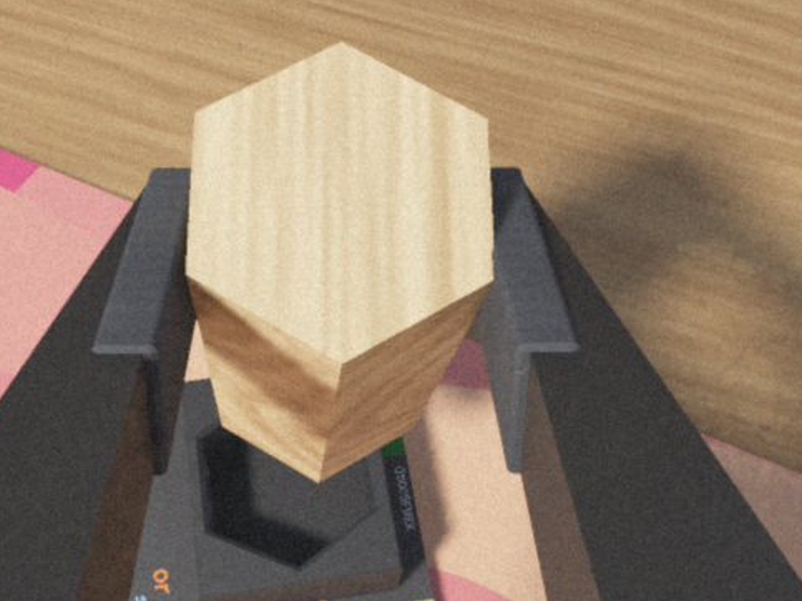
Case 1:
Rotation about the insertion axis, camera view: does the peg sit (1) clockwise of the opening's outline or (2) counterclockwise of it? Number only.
1
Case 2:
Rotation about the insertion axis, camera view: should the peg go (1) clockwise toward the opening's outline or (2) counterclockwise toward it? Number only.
2
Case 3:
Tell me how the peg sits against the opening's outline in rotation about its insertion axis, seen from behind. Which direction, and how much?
Clockwise, 8.5 degrees
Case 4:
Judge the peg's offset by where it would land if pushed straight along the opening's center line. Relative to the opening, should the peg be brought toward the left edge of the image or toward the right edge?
It should be brought toward the left edge.
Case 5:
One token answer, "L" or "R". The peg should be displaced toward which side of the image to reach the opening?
L
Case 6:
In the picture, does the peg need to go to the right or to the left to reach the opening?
It needs to go to the left.
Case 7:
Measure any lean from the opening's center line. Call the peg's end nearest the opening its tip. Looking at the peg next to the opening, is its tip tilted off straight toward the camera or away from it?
Its tip is tilted off away from the camera.
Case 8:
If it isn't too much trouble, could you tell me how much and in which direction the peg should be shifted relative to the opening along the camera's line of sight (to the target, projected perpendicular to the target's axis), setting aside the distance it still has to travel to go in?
4.1 mm toward the camera
